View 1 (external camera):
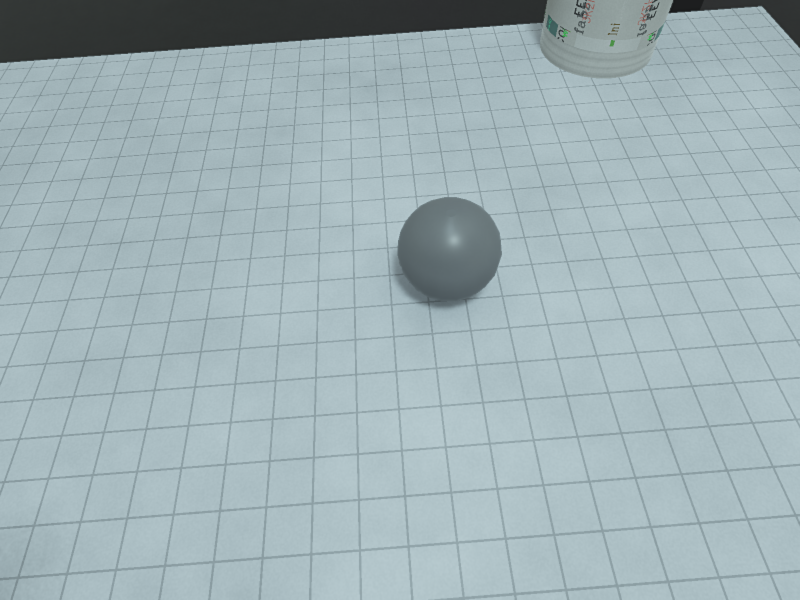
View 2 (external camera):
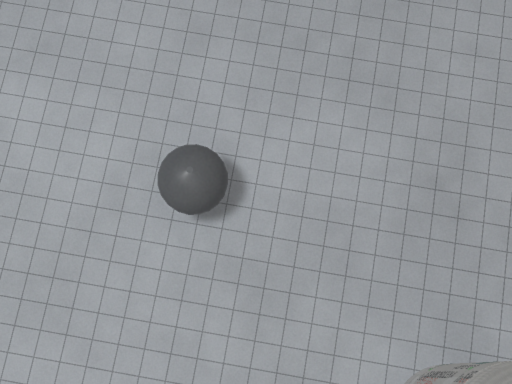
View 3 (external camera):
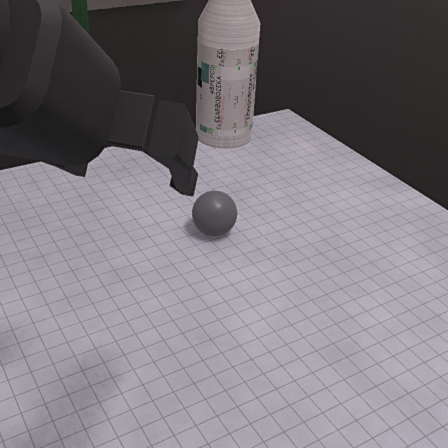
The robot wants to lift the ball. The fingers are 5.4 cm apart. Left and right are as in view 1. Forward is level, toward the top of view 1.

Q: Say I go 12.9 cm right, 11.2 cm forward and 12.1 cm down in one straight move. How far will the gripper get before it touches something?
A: About 20.2 cm
